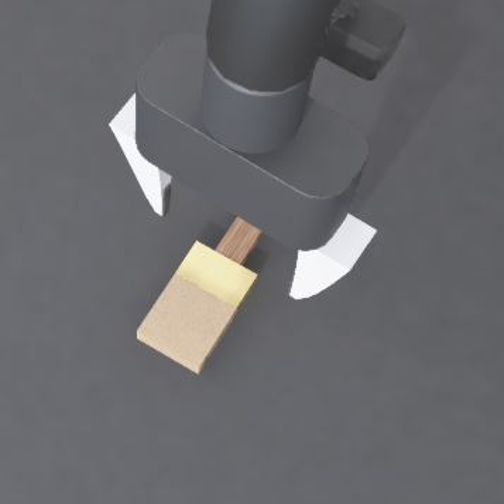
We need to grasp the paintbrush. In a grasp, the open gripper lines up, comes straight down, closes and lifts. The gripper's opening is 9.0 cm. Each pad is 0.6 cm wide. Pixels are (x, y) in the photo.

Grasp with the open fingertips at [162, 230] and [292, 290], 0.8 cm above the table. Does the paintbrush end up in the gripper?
Yes.
